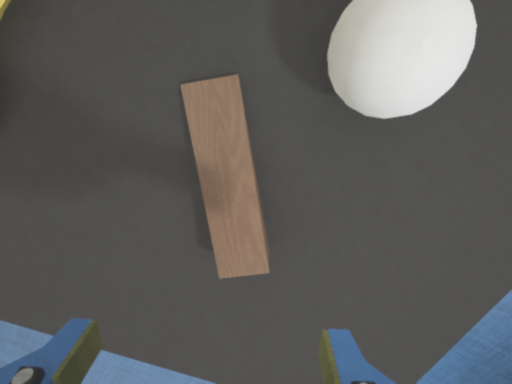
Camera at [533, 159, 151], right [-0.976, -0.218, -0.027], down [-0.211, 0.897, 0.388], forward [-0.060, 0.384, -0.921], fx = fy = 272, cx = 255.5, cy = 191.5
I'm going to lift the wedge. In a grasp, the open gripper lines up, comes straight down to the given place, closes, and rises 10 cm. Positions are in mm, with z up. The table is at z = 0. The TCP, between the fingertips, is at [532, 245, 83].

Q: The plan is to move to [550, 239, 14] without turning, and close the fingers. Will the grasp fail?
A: No

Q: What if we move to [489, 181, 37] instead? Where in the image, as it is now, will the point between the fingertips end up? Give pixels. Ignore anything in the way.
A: [352, 156]

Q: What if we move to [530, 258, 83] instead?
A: [209, 362]

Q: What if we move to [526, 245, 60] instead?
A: [233, 293]

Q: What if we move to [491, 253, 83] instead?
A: [316, 372]

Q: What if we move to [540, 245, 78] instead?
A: [191, 320]
